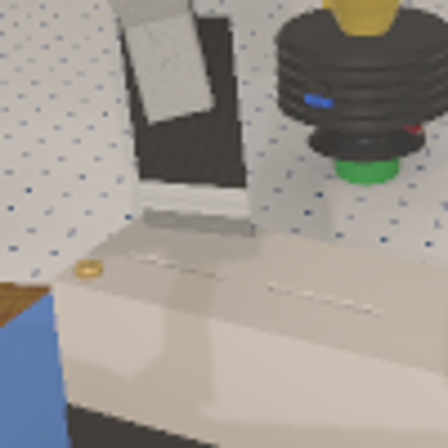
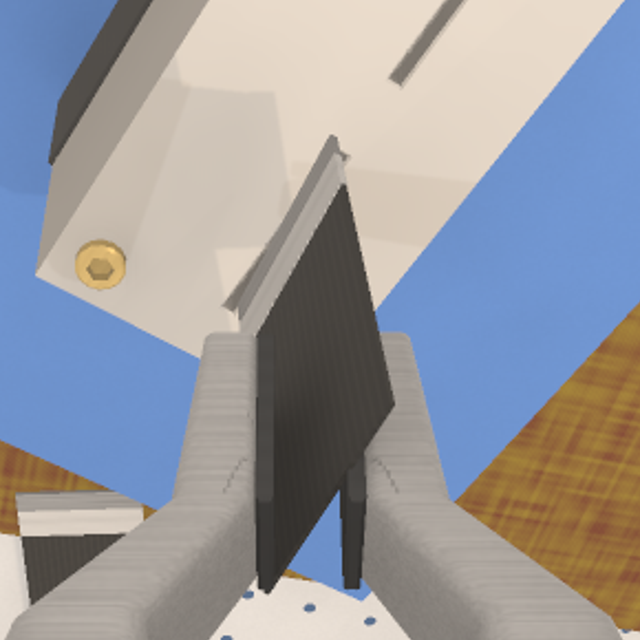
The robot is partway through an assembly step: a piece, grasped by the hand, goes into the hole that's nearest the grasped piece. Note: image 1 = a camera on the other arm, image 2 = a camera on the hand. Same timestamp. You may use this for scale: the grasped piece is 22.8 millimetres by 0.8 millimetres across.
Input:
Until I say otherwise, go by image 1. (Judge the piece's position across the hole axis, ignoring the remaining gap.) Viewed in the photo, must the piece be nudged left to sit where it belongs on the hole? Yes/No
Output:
Yes
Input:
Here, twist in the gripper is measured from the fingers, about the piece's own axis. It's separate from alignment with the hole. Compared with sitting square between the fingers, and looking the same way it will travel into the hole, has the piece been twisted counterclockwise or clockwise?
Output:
clockwise
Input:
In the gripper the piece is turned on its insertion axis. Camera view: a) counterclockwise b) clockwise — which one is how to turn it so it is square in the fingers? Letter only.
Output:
a
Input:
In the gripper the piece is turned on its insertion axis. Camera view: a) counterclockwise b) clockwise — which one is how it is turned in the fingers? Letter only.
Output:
b
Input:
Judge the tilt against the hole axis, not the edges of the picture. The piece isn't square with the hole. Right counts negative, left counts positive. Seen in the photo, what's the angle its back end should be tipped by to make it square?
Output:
-3°
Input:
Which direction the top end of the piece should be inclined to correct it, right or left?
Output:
It should be inclined to the right.
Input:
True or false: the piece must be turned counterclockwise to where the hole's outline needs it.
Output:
False
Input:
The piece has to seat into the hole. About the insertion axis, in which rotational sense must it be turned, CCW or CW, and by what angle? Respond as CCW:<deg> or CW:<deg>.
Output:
CW:8
